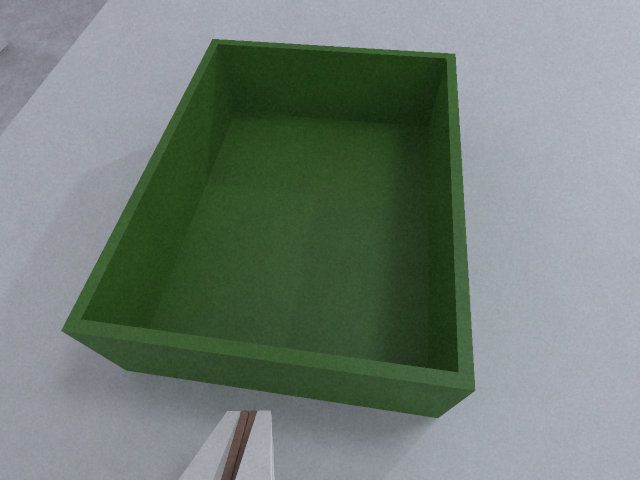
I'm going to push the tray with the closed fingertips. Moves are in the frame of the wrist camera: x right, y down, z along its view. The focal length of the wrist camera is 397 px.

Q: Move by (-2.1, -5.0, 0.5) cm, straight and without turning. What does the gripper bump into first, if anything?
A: The tray

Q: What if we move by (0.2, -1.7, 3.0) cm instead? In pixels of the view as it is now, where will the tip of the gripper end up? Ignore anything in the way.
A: (273, 344)

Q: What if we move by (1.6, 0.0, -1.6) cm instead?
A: (310, 466)

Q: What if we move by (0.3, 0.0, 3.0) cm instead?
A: (274, 392)

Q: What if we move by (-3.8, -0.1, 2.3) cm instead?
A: (148, 397)

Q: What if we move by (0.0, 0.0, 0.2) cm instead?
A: (252, 430)

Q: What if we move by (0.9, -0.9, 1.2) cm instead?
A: (286, 383)

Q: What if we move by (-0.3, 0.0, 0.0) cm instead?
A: (241, 433)
